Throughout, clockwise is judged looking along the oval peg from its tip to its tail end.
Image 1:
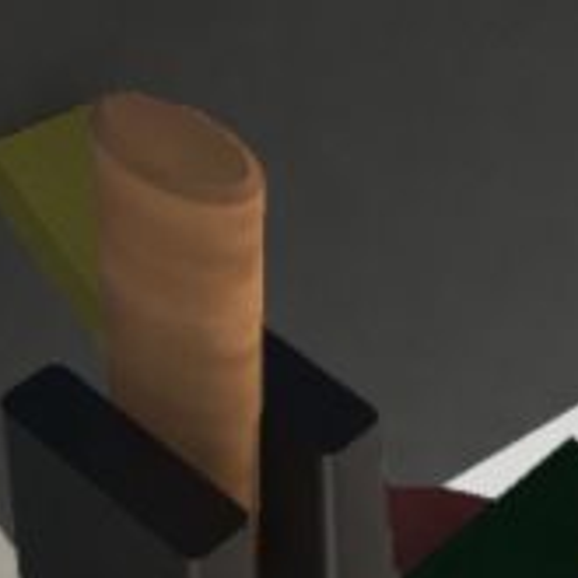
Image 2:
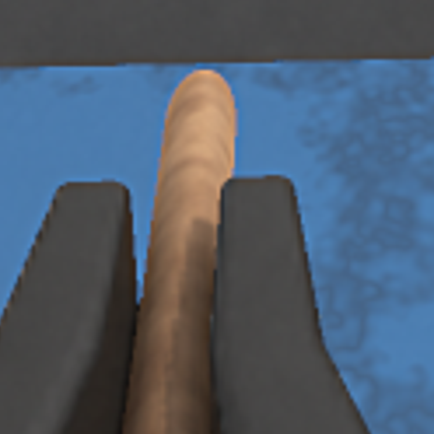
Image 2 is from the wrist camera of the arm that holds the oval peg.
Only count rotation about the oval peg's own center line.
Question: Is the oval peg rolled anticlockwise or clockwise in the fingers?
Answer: anticlockwise

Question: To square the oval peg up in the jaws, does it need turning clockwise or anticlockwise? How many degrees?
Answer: clockwise, 8°
